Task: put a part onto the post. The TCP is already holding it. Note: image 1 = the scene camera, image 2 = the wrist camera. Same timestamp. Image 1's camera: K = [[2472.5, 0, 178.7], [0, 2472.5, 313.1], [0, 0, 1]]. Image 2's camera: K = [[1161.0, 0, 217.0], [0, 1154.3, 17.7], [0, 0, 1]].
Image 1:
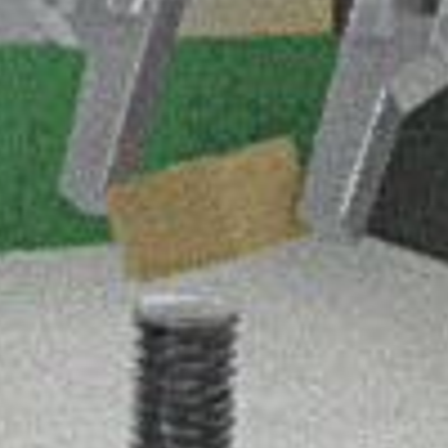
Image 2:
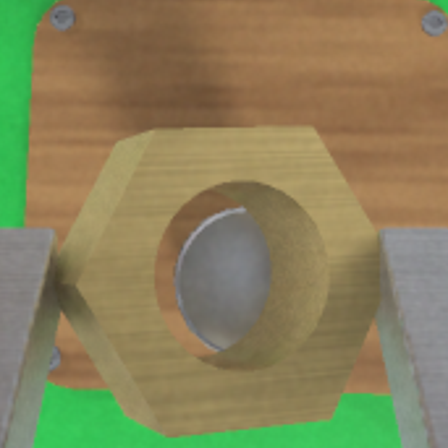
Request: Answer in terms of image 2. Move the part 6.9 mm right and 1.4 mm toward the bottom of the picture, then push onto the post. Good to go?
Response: No. Tilt the part's back end 19.7° left, pivoting on its leading end. Then make that move, and slide it straight on.
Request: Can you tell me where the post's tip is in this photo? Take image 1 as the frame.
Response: (185, 306)
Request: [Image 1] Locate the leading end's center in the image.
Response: (220, 256)
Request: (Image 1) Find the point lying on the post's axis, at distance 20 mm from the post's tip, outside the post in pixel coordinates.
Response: (190, 196)
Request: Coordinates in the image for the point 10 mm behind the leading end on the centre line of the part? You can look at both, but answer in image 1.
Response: (205, 201)
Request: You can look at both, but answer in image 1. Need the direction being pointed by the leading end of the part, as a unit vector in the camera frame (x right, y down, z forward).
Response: [0.27, 0.96, 0.08]
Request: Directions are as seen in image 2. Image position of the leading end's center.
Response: (194, 271)
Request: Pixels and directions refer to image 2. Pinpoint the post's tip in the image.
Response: (248, 281)
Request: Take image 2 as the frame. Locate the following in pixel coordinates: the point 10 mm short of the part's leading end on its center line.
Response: (222, 273)
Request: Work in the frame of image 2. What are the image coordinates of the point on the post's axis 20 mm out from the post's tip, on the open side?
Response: (253, 285)
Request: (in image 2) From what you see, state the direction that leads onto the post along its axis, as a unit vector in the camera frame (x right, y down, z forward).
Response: [0.00, 0.20, 0.98]
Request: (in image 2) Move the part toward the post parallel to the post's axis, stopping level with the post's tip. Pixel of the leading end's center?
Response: (195, 270)
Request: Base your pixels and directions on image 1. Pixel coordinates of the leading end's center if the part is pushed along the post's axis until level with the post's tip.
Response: (217, 312)
